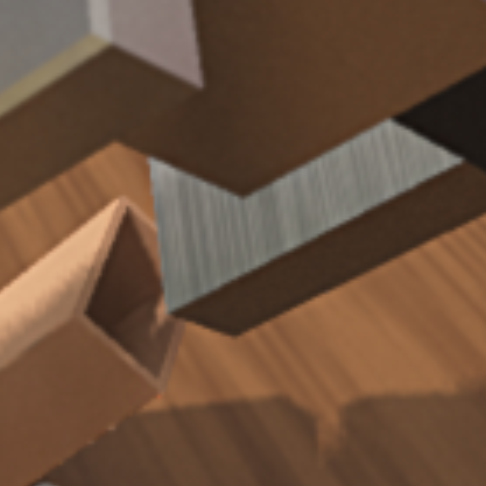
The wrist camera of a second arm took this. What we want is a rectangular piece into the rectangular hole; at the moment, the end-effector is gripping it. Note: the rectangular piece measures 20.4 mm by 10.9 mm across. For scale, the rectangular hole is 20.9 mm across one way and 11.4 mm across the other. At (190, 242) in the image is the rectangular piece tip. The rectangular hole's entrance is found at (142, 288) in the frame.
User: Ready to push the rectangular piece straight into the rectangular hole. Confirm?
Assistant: Not yet. Tilt the rectangular piece's back end 6.9° up in the image and 3.0° farther from the camera, pivoting on its leading end. Twist it 31.1° clockwise, as seen from its back end. Move the rectangular piece 0.9 mm down in the image. Then slide it straight in.
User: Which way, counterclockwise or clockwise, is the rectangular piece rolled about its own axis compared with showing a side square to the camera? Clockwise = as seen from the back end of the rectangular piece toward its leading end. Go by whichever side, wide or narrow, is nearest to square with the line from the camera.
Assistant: Clockwise
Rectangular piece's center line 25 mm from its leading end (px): (365, 147)
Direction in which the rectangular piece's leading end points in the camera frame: [-0.74, 0.47, 0.48]
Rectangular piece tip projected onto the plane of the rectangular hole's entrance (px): (137, 282)
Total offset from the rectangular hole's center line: 0.9 mm
